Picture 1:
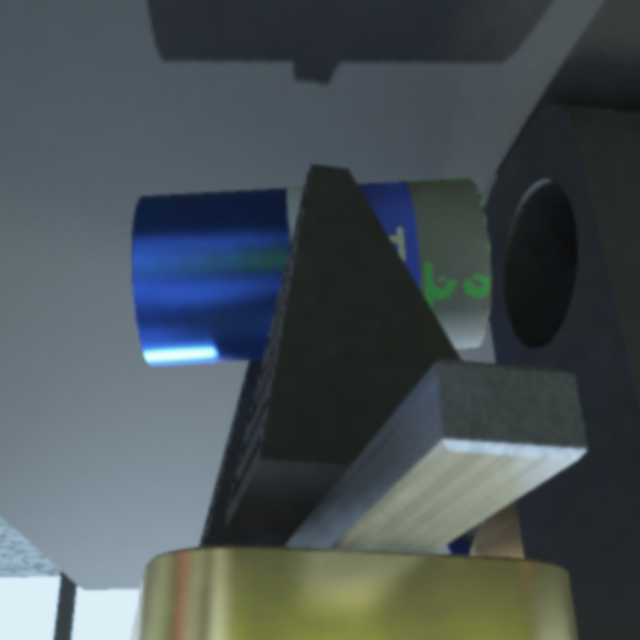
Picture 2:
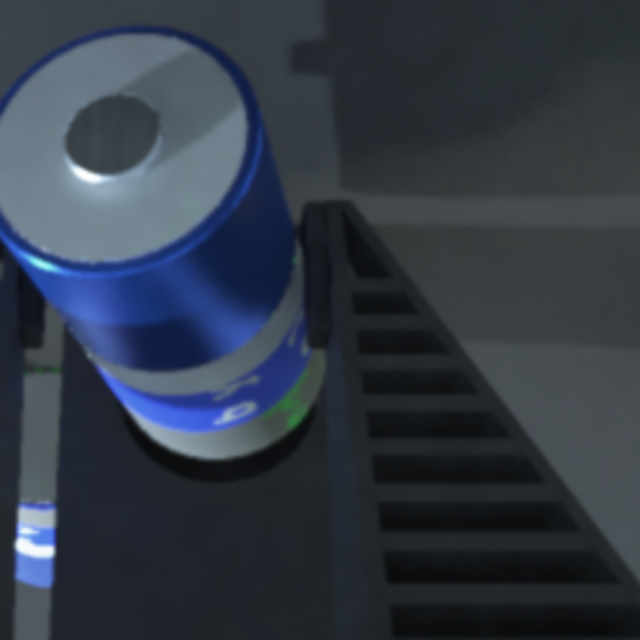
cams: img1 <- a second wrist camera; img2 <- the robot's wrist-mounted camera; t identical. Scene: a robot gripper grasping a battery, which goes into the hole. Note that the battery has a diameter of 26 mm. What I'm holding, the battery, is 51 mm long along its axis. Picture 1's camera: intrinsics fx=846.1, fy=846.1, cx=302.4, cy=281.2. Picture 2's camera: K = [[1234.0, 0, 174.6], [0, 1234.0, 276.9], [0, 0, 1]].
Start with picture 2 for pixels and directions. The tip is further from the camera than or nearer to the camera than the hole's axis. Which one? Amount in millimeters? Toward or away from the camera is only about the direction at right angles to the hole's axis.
0.9 mm nearer
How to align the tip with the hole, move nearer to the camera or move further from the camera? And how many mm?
0.9 mm further
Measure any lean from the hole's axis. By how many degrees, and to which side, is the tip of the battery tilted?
11° to the right
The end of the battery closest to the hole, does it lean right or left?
It leans right.
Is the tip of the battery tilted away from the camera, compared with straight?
Yes
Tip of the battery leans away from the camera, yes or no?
Yes
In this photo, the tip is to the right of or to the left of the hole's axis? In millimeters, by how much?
0.5 mm right
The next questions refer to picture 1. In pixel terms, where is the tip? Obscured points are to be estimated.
(472, 262)
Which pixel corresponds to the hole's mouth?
(537, 264)
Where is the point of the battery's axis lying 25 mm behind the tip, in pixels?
(310, 271)
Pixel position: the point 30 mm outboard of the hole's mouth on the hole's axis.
(349, 250)
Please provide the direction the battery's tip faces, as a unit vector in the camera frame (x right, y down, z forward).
[1.00, -0.06, 0.01]
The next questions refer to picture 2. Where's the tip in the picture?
(221, 358)
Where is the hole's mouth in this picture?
(217, 386)
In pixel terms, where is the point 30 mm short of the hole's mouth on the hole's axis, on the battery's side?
(216, 277)
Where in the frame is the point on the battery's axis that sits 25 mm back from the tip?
(177, 268)
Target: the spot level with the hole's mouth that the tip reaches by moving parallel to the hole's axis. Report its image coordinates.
(221, 392)
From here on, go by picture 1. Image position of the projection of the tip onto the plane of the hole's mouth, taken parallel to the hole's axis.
(539, 267)
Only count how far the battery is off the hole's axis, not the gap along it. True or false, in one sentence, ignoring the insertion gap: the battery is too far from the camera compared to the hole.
False, it is not too far from the camera.
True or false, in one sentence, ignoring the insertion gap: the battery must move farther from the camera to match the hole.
True, it must move farther from the camera.
